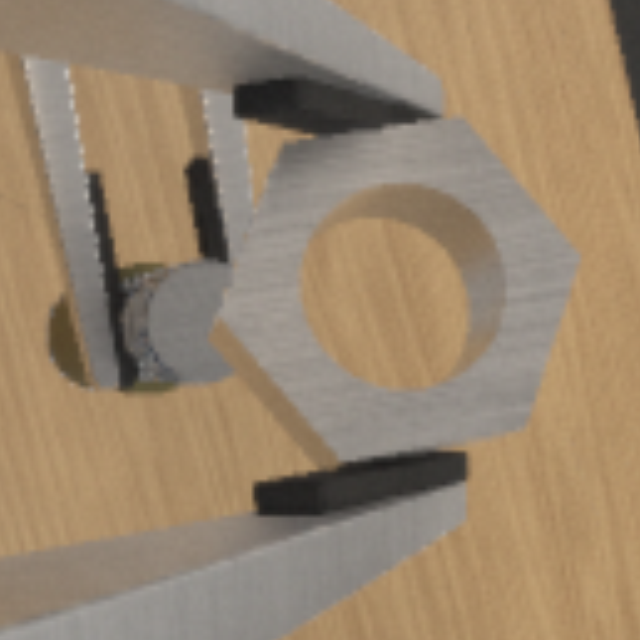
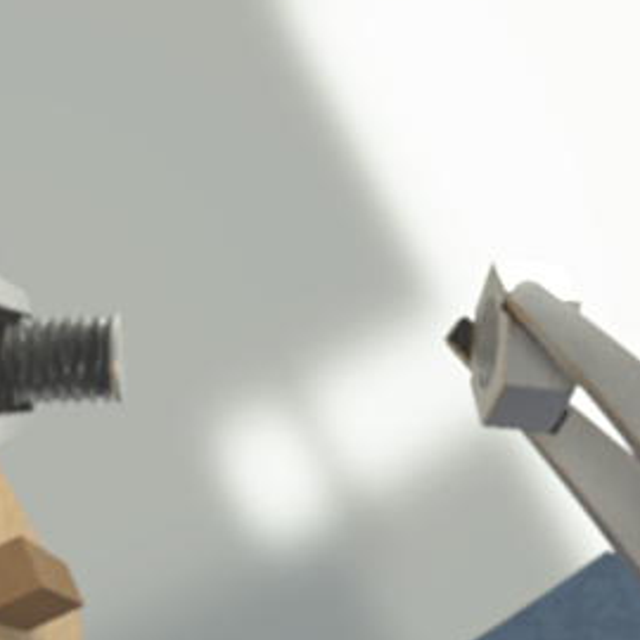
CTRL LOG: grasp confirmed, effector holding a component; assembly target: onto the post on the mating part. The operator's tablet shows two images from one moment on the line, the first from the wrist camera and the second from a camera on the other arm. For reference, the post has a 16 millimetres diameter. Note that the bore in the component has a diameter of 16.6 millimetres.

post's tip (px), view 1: [204, 321]
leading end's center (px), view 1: [376, 311]
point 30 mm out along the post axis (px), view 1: [261, 314]
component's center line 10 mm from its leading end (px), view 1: [396, 292]
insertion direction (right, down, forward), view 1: [-0.27, 0.02, 0.96]
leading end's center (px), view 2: [487, 342]
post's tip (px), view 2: [121, 358]
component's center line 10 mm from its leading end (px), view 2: [538, 347]
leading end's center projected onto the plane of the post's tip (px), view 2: [121, 352]
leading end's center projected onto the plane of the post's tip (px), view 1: [213, 328]

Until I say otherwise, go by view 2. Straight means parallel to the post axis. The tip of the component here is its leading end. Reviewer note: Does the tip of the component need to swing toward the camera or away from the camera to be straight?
The tip needs to swing 8° toward the camera.

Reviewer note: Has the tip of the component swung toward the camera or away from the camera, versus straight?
The tip has swung 8° away from the camera.

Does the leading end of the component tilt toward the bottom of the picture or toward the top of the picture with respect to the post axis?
up
